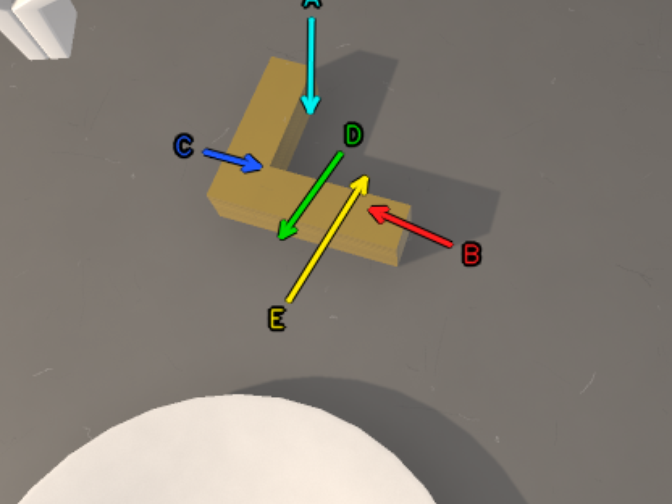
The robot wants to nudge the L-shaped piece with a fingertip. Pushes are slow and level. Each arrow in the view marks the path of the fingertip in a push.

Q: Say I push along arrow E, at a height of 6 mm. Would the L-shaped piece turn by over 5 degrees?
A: Yes.
